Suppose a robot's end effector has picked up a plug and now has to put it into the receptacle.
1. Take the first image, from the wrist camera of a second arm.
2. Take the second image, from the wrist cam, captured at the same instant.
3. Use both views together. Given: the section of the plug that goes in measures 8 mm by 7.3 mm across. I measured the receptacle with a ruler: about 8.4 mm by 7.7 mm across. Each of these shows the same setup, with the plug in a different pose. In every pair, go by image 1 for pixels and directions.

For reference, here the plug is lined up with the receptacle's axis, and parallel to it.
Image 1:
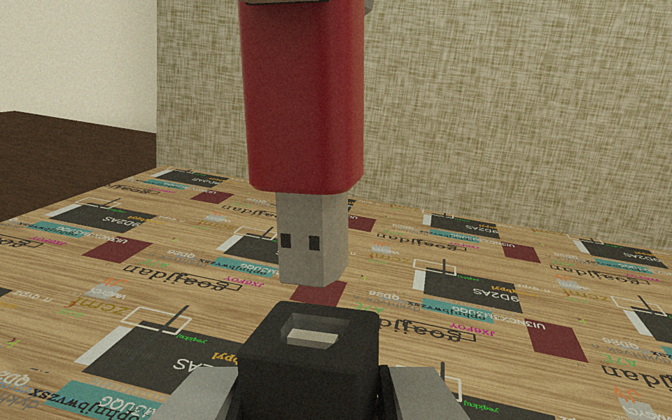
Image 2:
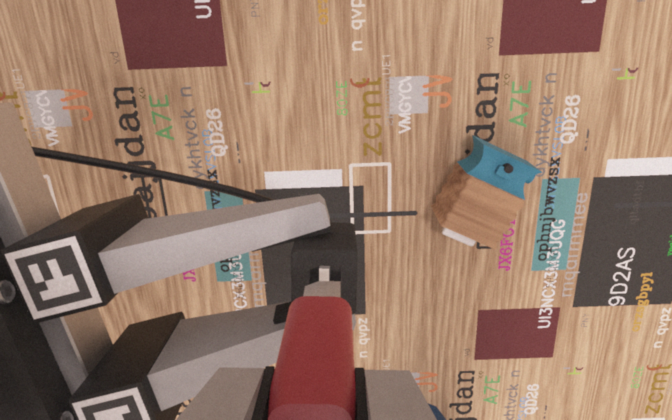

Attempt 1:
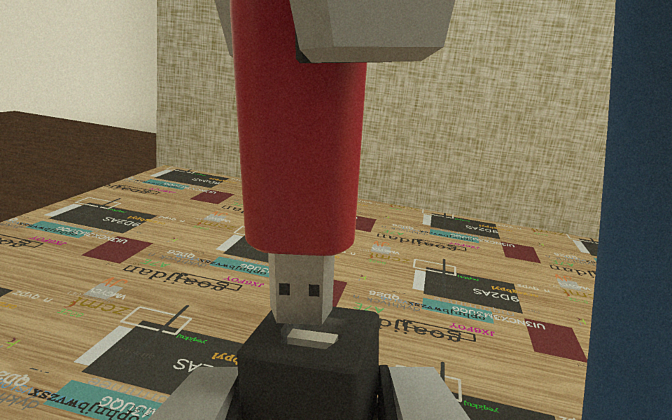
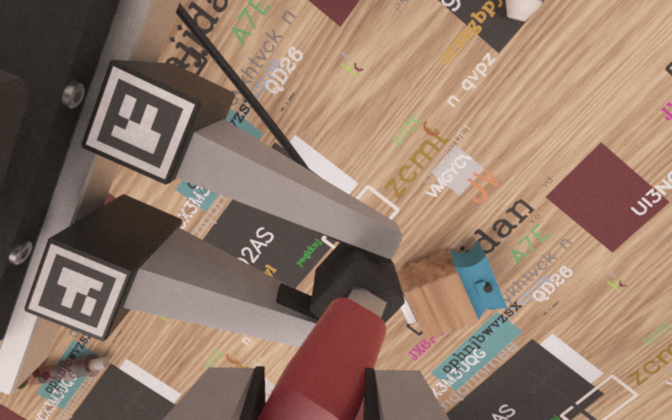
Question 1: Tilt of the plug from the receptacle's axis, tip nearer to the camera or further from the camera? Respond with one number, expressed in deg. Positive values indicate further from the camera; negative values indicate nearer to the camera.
14
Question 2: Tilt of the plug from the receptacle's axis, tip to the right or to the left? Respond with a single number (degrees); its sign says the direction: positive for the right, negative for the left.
-2
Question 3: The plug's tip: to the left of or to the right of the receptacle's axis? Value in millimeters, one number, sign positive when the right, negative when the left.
-1.3
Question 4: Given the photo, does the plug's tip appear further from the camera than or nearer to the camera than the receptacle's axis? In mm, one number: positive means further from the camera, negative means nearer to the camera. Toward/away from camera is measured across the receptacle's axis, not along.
0.5
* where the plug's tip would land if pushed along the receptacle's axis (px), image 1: (302, 328)
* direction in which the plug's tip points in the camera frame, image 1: [-0.04, 0.86, 0.51]

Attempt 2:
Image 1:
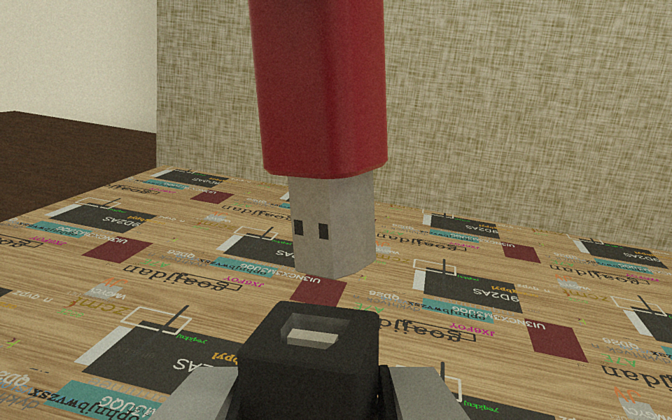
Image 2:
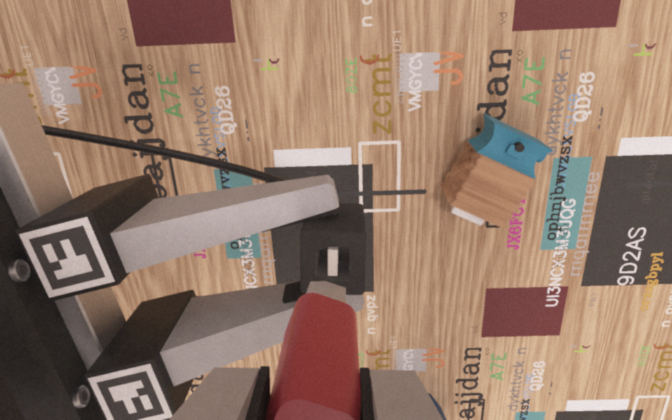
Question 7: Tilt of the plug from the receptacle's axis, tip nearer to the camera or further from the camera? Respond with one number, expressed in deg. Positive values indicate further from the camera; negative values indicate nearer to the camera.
-2
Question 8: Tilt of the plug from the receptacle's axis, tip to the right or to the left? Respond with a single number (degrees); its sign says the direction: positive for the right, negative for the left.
2
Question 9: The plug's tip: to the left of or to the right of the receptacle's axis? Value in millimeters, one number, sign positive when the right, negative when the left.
2.7
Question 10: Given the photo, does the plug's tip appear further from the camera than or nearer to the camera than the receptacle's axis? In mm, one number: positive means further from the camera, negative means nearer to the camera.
-2.6
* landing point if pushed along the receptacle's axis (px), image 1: (333, 340)
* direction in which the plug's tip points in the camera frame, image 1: [0.05, 0.96, 0.26]

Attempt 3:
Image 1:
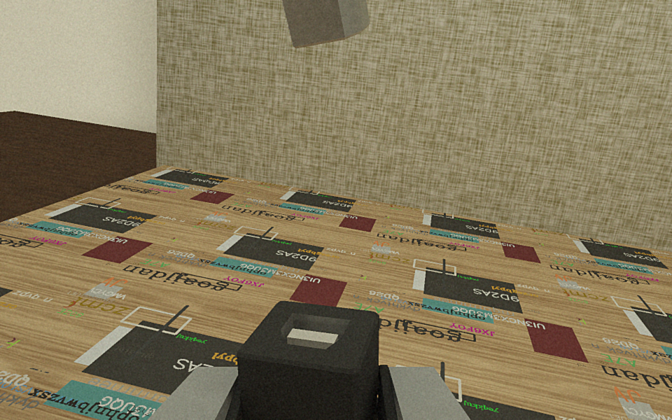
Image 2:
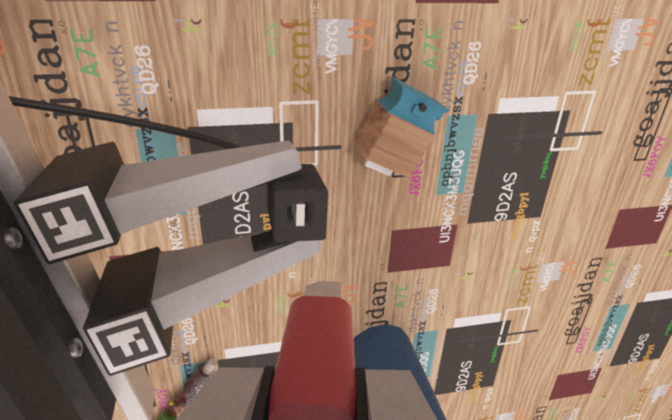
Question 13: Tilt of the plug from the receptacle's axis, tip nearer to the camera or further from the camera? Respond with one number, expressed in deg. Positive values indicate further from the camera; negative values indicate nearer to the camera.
10
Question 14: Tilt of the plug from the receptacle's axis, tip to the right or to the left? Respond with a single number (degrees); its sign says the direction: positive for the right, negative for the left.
12
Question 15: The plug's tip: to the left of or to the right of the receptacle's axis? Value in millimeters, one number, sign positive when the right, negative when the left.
2.7
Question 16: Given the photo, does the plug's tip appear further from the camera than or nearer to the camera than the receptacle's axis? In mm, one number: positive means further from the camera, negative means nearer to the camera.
-1.3
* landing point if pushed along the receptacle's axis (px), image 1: (333, 334)
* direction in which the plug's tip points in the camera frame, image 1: [0.21, 0.87, 0.44]

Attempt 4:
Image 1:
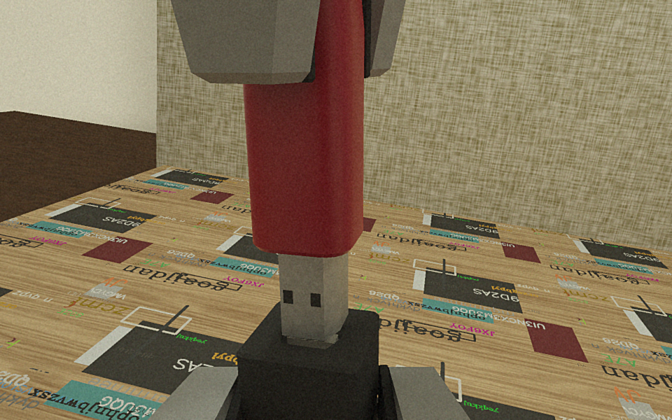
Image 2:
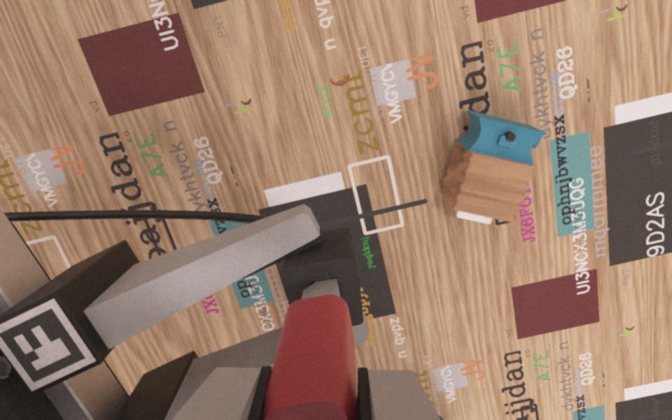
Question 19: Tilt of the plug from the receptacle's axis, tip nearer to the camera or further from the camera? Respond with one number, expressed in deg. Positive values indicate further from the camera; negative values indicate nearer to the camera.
0
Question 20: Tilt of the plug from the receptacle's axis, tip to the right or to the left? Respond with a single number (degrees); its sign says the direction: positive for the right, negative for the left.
0
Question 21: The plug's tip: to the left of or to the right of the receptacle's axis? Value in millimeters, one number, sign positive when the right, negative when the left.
0.0
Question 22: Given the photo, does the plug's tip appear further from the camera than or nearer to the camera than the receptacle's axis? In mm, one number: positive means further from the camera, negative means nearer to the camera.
0.1
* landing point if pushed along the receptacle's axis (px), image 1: (312, 330)
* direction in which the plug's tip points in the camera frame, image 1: [0.01, 0.96, 0.29]
